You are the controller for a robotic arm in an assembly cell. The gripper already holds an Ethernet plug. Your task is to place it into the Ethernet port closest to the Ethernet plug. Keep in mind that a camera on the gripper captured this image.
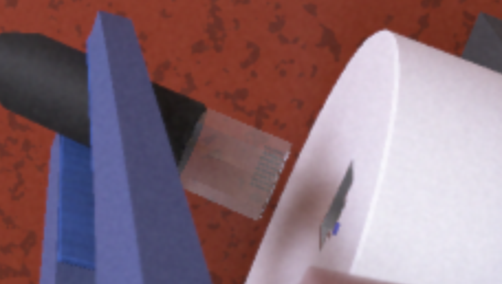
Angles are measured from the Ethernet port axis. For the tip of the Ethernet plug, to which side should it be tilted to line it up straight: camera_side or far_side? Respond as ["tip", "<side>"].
["tip", "far_side"]

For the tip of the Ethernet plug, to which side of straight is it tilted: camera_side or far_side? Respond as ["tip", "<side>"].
["tip", "camera_side"]

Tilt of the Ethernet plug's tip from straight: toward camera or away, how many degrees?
Toward, 9°

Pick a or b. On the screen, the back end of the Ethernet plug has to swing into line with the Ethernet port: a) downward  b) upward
a

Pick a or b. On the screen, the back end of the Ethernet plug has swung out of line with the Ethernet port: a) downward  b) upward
b

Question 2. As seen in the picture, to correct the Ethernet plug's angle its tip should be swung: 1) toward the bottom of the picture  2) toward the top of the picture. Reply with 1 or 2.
2
